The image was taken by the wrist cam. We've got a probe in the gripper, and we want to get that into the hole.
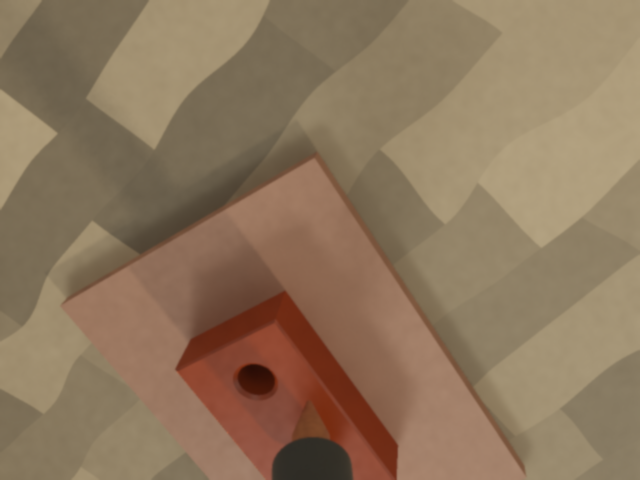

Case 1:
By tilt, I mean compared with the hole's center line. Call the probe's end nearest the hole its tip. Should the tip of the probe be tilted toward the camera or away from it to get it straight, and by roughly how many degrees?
Toward the camera, 4°
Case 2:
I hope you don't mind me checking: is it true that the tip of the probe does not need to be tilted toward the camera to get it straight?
No
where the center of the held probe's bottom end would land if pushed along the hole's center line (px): [331, 302]
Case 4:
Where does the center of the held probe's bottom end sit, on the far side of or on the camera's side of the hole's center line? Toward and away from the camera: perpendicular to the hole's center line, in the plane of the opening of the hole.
camera's side
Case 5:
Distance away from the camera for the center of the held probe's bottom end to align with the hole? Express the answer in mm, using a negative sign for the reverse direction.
24
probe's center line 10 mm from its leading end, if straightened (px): [299, 446]
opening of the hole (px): [255, 382]
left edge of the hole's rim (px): [236, 376]
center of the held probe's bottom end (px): [308, 402]
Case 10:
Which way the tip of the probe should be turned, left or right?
It should be turned to the right.
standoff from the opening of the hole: 31 mm
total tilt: 10°
